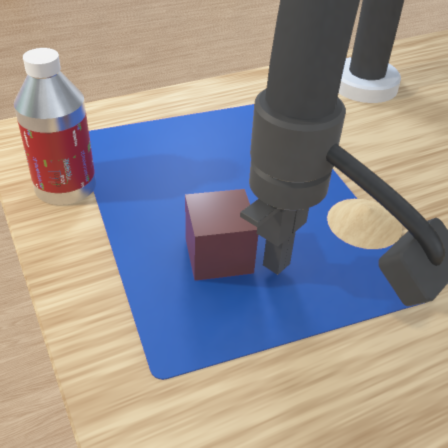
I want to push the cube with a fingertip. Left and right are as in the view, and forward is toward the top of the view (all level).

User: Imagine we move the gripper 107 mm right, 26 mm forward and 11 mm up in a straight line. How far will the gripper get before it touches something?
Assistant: All the way
